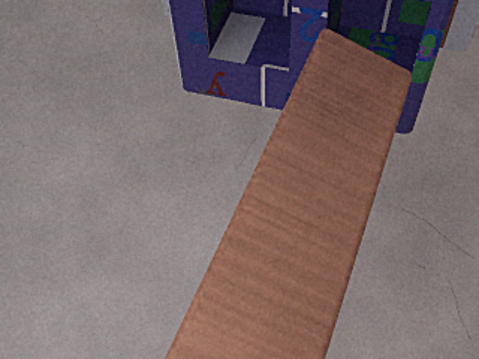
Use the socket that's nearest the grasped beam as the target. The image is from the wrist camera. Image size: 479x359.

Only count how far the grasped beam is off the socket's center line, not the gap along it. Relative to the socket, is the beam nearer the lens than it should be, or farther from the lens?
Farther
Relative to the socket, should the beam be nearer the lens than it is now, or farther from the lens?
Nearer
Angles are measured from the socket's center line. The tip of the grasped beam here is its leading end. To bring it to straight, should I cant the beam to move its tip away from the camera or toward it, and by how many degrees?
Tip toward the camera, 5°
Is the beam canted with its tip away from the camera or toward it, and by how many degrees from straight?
Tip away from the camera, 5°
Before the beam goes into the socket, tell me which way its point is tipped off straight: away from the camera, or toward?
Away
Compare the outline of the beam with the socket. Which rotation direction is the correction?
Counterclockwise
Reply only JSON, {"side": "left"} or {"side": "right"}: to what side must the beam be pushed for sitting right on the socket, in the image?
{"side": "right"}
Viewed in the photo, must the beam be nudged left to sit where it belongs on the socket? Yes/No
No
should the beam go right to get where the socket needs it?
yes
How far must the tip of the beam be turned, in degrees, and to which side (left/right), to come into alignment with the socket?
2 degrees, left
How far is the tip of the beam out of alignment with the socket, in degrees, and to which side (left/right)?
2 degrees, right
